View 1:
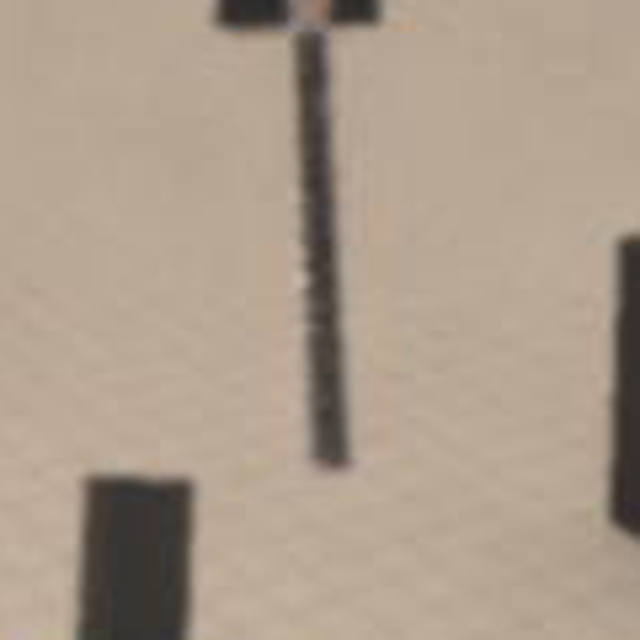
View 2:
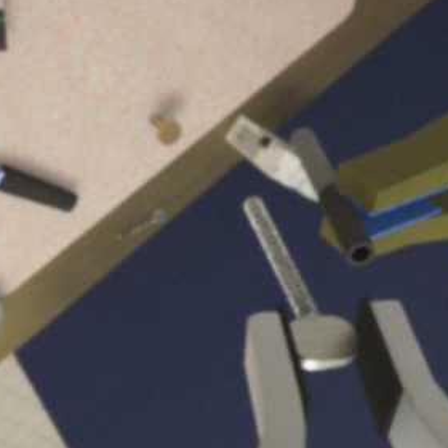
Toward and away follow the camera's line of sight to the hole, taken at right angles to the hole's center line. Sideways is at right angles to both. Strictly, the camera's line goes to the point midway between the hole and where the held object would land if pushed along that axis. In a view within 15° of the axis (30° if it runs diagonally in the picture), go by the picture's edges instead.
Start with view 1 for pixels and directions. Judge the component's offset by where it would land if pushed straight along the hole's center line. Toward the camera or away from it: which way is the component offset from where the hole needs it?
Away
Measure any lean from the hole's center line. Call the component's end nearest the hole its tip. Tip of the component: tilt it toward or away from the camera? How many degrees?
Toward, 8°
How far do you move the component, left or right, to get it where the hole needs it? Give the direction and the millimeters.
13.7 mm left
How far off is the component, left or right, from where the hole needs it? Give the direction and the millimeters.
13.7 mm right
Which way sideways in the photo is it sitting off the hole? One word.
right
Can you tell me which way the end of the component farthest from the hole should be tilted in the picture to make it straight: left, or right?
Right
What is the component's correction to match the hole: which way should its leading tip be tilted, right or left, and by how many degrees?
Left, 4 degrees
